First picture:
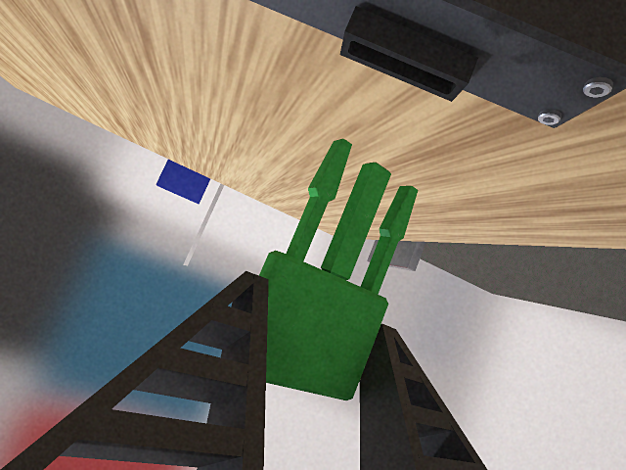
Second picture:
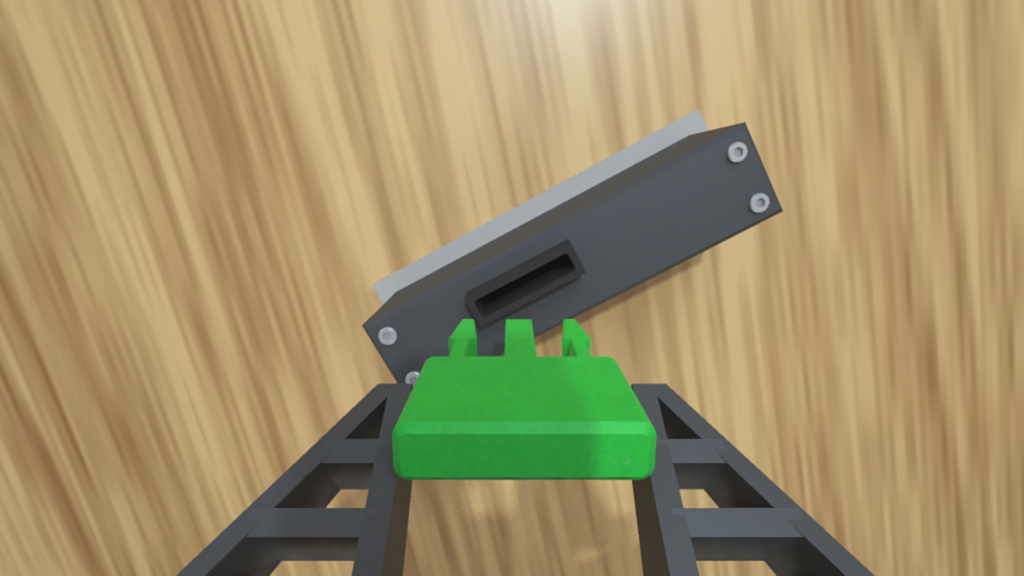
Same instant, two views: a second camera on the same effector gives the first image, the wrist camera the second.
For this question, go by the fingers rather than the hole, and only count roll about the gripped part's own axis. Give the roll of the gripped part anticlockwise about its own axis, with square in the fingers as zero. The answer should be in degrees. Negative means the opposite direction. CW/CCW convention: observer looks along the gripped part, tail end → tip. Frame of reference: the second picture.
0.0

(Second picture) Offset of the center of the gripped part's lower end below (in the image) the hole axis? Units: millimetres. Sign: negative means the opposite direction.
3.8

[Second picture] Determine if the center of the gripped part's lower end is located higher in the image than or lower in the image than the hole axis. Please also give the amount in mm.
lower, 3.8 mm

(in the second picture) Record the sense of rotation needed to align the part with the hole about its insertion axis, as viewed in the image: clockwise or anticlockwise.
anticlockwise

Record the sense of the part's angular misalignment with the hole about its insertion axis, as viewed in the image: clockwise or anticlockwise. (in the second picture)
clockwise

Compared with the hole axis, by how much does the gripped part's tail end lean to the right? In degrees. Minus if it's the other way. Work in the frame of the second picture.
0.0
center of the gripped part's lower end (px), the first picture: (377, 167)
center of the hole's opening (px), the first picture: (401, 68)
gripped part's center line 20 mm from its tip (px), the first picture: (344, 250)
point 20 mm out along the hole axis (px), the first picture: (370, 143)
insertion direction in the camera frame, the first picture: [0.38, -0.92, 0.12]
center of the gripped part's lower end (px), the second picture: (518, 329)
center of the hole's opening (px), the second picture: (524, 285)
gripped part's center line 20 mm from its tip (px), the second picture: (520, 363)
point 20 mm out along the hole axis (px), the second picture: (526, 304)
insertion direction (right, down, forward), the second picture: [0.00, -0.20, 0.98]
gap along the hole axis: 25.5 mm
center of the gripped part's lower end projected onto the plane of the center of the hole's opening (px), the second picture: (517, 300)
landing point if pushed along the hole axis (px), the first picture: (417, 67)
